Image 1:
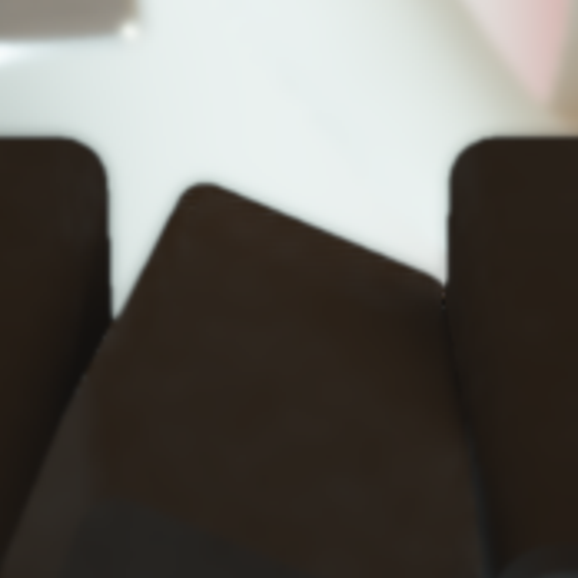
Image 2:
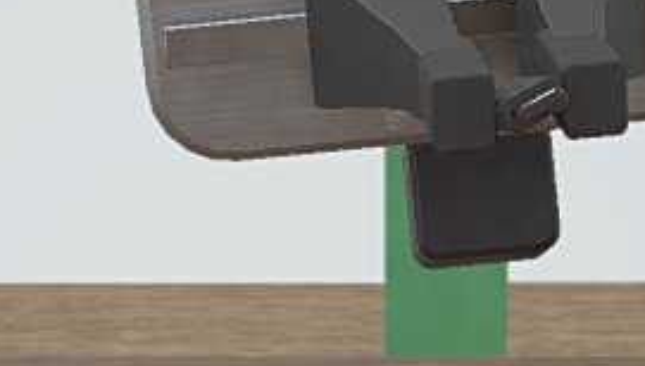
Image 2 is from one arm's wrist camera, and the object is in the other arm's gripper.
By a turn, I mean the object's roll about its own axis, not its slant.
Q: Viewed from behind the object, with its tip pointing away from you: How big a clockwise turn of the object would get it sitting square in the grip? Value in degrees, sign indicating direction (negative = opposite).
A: -23
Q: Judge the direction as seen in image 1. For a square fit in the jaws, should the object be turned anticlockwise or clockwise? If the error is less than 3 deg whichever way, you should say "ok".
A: anticlockwise
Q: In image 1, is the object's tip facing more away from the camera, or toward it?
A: away
